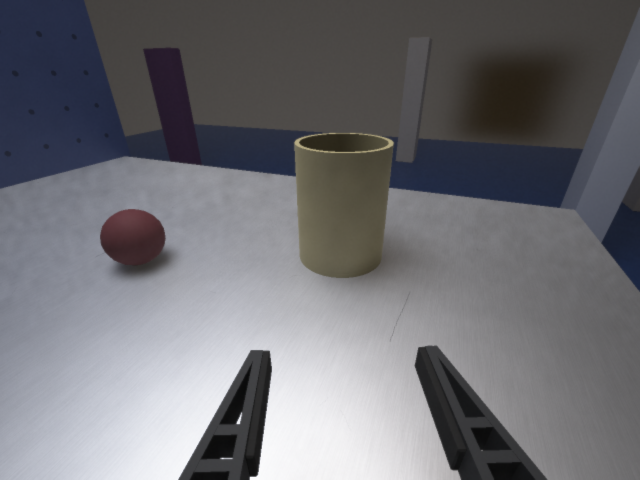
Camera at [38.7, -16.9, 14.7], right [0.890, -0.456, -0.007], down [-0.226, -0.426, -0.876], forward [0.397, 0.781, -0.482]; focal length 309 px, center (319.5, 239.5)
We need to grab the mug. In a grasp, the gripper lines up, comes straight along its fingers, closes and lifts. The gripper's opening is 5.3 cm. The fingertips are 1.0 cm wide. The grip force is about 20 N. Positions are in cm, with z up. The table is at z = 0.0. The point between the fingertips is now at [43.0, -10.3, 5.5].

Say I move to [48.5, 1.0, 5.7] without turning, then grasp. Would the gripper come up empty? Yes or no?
Yes
